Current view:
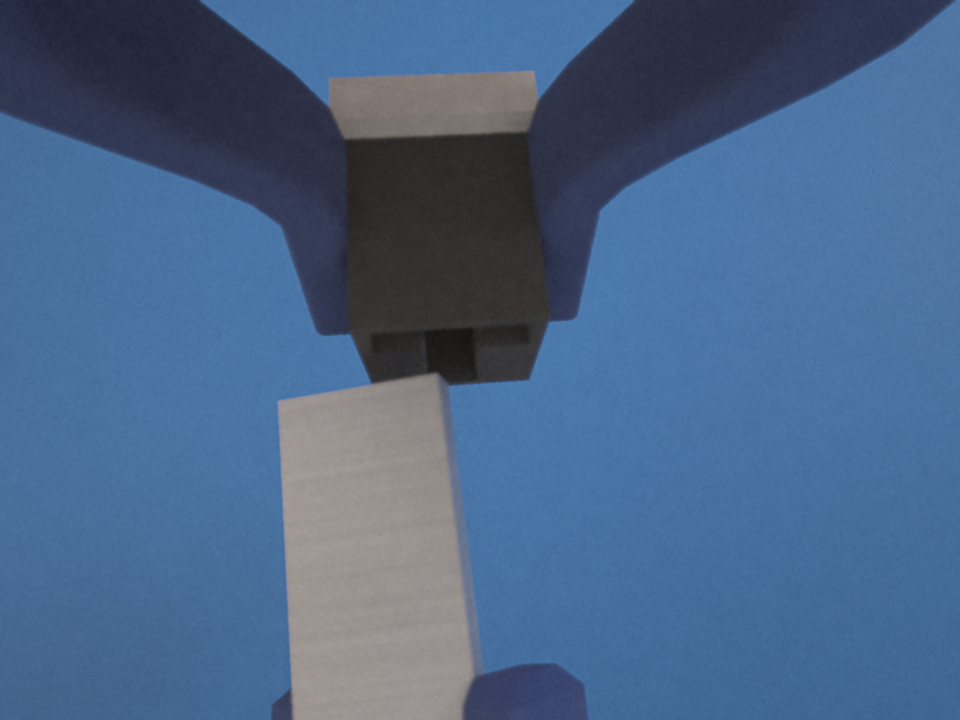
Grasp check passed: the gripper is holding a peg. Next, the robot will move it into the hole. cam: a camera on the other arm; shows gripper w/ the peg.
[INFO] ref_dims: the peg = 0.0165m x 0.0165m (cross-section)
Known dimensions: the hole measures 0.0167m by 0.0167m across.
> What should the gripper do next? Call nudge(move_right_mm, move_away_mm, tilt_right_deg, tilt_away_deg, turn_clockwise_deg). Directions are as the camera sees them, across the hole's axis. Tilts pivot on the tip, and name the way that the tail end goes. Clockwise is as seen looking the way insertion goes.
nudge(7.9, -3.6, -3, -4, 12)
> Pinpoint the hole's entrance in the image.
(451, 358)
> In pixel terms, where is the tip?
(382, 402)
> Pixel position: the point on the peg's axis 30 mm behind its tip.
(410, 696)
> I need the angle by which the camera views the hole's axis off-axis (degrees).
69.4°
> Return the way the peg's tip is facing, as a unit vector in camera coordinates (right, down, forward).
[-0.14, -0.96, 0.26]
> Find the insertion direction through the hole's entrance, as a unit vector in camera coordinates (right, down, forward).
[-0.09, -0.94, 0.34]
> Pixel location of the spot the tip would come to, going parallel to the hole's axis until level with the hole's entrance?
(381, 373)
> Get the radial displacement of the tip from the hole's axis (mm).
8.7 mm
